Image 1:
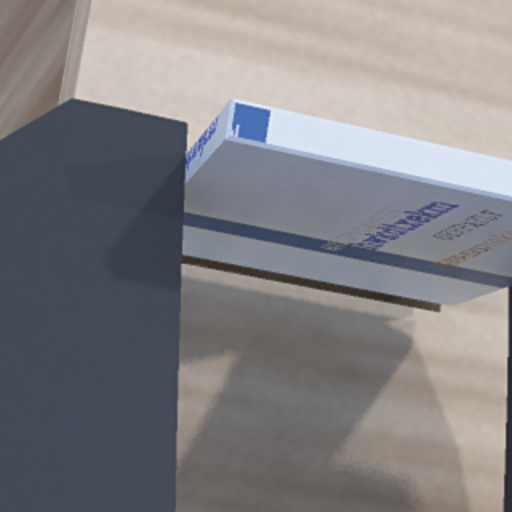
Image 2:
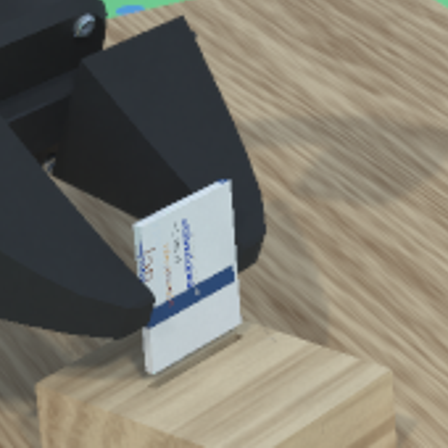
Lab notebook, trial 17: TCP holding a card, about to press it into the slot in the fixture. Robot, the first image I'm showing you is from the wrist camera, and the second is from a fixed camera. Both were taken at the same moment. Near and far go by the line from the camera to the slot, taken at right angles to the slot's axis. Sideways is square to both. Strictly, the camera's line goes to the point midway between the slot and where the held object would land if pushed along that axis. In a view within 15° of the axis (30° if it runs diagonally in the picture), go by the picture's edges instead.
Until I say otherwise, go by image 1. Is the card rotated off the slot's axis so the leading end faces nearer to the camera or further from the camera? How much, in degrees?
0 degrees

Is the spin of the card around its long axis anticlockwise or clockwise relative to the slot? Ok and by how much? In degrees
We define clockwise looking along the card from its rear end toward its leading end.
0 degrees

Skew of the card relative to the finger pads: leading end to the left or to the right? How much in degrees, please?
0 degrees

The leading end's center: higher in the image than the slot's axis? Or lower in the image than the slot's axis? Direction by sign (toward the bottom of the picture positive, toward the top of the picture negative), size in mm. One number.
+0.1

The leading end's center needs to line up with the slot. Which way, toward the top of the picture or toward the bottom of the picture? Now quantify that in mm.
up, 0.1 mm
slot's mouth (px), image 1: [288, 266]
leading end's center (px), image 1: [298, 262]
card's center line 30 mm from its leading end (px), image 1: [443, 176]
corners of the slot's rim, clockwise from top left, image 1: [127, 217], [444, 279], [440, 312], [121, 251]
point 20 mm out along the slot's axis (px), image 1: [371, 217]
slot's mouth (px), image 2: [196, 360]
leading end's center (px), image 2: [194, 347]
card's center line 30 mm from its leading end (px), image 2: [183, 211]
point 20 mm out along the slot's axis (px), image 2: [188, 270]
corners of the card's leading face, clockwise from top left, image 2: [146, 372], [233, 321], [241, 324], [153, 375]
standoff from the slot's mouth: 2.9 mm
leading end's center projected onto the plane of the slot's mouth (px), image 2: [195, 360]
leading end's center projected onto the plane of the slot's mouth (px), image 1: [288, 268]
